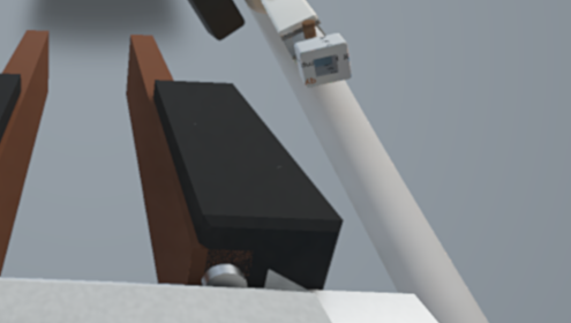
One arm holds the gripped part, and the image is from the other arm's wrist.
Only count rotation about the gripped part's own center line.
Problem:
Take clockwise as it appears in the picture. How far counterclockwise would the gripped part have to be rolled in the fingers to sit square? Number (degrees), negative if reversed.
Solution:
+14
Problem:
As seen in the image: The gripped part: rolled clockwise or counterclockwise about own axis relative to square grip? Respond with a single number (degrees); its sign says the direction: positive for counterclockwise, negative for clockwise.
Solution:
-14
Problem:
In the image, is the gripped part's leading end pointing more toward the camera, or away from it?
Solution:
toward
